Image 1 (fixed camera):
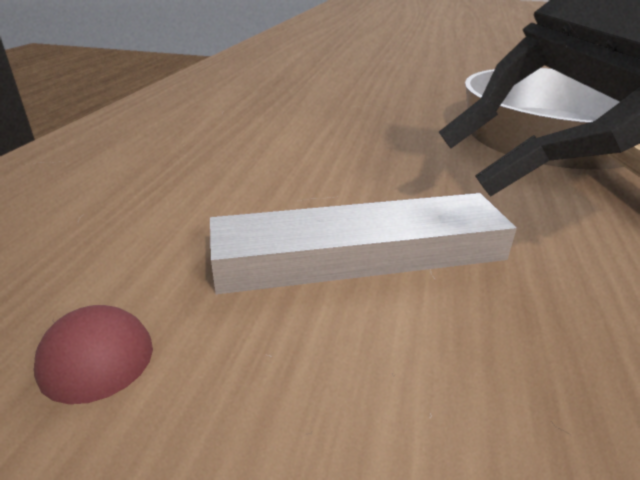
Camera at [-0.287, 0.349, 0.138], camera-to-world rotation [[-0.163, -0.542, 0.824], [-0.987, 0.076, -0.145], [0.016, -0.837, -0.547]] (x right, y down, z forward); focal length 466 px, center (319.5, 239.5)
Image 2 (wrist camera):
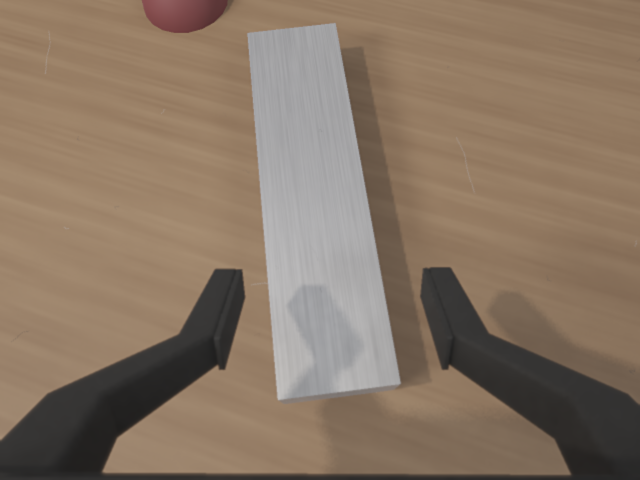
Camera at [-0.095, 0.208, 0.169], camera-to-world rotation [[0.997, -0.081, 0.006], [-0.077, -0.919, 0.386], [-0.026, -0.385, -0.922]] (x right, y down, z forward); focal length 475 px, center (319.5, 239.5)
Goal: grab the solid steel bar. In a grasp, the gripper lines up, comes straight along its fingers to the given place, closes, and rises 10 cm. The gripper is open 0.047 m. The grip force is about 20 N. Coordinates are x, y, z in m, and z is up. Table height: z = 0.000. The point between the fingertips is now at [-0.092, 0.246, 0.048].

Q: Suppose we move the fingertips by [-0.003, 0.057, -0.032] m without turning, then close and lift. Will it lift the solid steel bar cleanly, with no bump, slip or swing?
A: Yes.

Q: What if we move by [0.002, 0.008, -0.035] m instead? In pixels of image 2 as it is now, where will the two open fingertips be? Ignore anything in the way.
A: [268, 292] and [407, 291]
